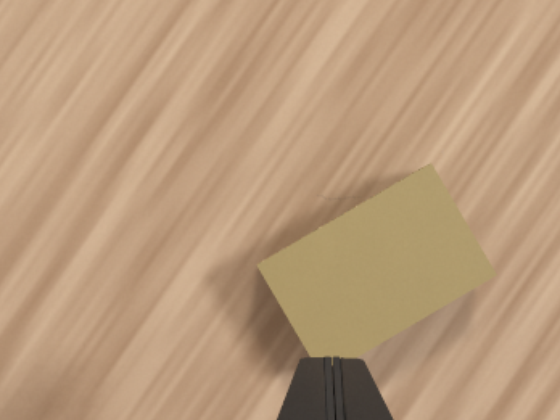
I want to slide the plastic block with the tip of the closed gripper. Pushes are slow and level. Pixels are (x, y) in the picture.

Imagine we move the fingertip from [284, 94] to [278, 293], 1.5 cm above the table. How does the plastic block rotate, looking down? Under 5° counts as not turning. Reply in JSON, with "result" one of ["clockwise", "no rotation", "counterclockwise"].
{"result": "counterclockwise"}
